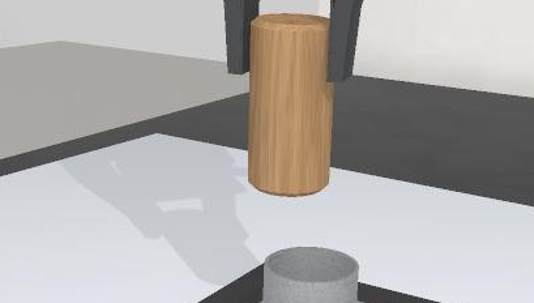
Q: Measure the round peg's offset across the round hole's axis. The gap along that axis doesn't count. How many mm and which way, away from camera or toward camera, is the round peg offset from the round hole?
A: 4.9 mm away from the camera.
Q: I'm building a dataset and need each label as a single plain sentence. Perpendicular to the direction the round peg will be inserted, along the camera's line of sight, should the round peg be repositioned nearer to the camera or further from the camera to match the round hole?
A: It should be repositioned nearer to the camera.
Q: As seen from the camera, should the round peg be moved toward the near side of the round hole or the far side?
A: near
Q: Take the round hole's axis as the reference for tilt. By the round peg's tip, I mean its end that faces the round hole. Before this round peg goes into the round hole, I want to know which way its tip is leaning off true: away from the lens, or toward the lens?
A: Away from the lens
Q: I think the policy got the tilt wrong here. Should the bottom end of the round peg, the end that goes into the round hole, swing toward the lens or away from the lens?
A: toward
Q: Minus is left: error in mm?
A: -10.3 mm
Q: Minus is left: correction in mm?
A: 10.3 mm
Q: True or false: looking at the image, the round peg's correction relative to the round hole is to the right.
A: True
